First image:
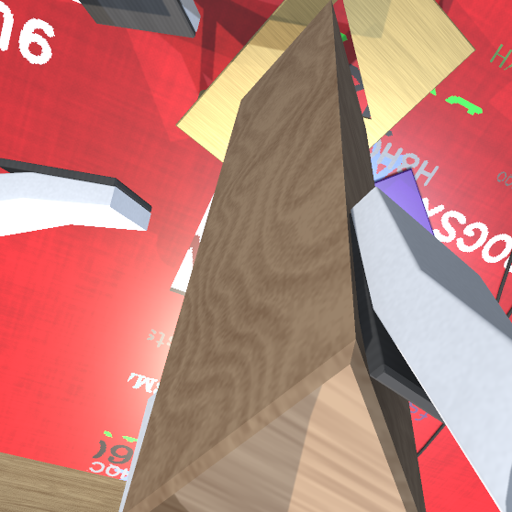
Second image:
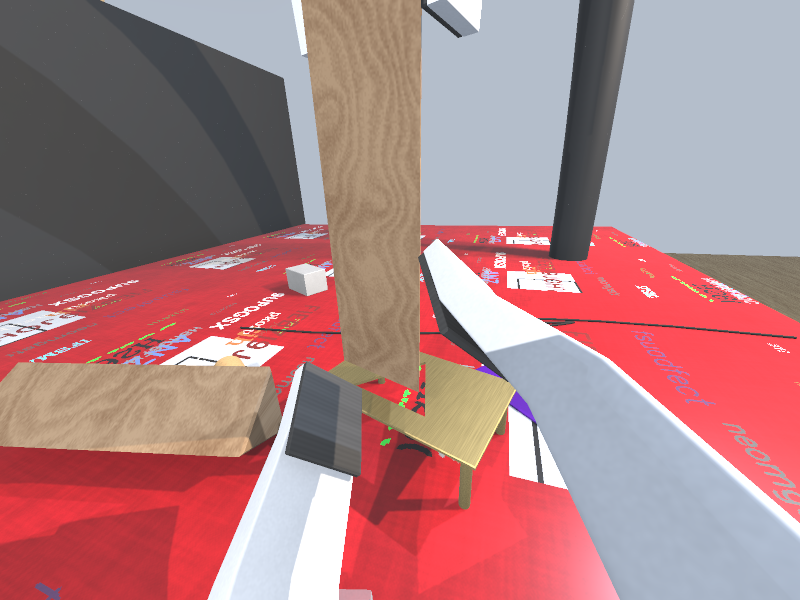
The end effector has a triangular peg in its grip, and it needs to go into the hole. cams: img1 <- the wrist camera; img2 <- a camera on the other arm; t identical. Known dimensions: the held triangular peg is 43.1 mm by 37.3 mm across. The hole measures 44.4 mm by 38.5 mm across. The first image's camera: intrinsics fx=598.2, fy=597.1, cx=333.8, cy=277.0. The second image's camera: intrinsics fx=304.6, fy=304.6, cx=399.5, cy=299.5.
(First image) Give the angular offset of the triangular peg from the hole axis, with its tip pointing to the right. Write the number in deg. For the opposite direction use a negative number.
3
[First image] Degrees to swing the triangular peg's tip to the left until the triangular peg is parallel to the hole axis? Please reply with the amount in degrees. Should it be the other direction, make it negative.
3
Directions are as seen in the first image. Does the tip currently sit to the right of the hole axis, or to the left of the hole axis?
Left
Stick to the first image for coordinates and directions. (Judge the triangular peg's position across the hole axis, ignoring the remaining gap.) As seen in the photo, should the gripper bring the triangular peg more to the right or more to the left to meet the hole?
It should bring it more to the right.
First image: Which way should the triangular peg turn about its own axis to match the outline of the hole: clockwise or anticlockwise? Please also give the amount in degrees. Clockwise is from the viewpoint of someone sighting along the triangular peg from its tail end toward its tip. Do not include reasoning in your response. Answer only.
1° clockwise
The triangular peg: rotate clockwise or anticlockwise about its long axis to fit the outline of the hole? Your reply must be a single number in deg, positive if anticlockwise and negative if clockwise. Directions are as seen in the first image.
-1
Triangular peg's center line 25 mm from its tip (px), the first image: (312, 106)
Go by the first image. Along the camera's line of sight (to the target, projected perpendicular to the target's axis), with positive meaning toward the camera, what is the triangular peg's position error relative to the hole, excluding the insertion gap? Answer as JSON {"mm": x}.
{"mm": 4.0}
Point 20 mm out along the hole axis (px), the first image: (325, 91)
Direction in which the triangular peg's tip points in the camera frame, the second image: [0.02, 0.91, 0.42]
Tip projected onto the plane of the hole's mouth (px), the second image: (395, 391)
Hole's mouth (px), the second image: (400, 385)
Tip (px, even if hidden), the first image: (312, 77)
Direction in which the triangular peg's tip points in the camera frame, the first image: [-0.02, -0.60, 0.80]
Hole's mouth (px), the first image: (322, 71)
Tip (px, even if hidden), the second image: (394, 363)
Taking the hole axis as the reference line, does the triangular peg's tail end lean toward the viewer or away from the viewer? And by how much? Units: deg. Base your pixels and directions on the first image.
0°
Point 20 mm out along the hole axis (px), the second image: (399, 352)
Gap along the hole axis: 16.8 mm
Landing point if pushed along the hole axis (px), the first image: (310, 62)
